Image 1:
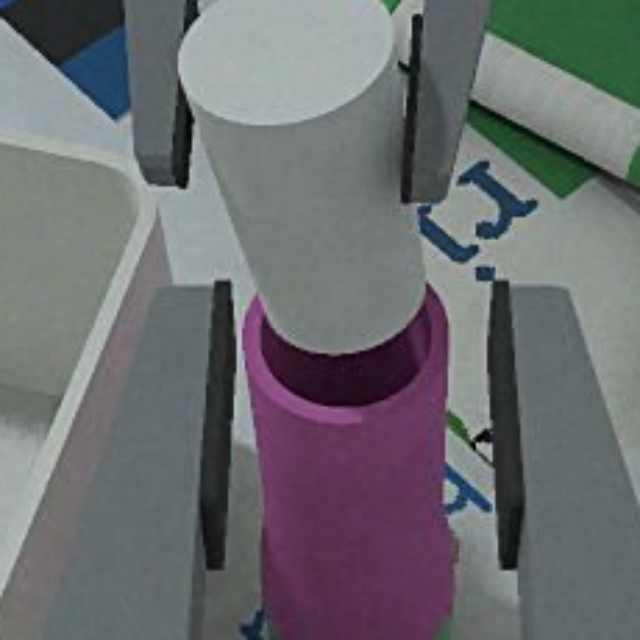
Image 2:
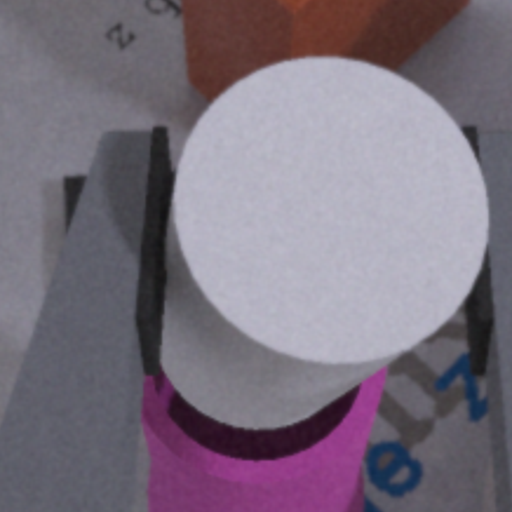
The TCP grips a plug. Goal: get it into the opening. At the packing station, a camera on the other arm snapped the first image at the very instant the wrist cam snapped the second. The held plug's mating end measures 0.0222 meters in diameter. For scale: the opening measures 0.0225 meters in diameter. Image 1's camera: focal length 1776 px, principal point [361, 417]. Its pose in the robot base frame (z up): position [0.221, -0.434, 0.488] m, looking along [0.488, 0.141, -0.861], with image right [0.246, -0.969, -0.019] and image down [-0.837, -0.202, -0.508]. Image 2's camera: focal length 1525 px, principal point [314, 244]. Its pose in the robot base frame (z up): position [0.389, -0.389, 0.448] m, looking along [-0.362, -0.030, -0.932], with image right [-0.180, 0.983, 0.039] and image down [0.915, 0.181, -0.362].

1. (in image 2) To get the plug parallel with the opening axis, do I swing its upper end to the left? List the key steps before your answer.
Tip at [257, 325]
30 mm back along its center line: [310, 243]
If it were straight, that would be at [259, 208]
The difference has a component of 51.4 px to the right
At about 12.51 px/mm, that's 51.4 / 12.51 = 4.1 mm
Its upper end leans asin(4.1 / 30) = 8° that way, so its tip points to the left
Answer: Yes
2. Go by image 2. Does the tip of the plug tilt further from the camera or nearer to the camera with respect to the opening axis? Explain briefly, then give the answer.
Tip at [257, 325]
30 mm back along its center line: [310, 243]
If it were straight, that would be at [259, 208]
The difference has a component of 32.7 px nearer to the camera
At about 11.61 px/mm, that's 32.7 / 11.61 = 2.8 mm
Its upper end leans asin(2.8 / 30) = 5° that way, so its tip points further from the camera
Answer: Further
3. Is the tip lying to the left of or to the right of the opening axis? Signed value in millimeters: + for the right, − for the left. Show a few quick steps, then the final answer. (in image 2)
Tip at [257, 325], opening at [258, 355]
Gap along the axis ≈ 10.2 mm
Pushed straight in, it lands at [257, 355]
Its miss has a component of 0.9 px to the left
Scale that way ≈ 9.56 px/mm
Offset = 0.9 / 9.56 = 0.1 mm
Answer: -0.1
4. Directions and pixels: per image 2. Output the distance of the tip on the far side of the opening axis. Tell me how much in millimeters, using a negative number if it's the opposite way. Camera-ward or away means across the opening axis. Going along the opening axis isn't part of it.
0.0
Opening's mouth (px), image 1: [345, 334]
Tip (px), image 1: [344, 289]
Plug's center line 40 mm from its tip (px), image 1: [285, 48]
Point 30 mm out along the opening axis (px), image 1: [338, 191]
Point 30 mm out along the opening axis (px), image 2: [259, 253]
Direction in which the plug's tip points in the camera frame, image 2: [-0.18, 0.27, 0.95]
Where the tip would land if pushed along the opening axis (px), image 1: [346, 334]
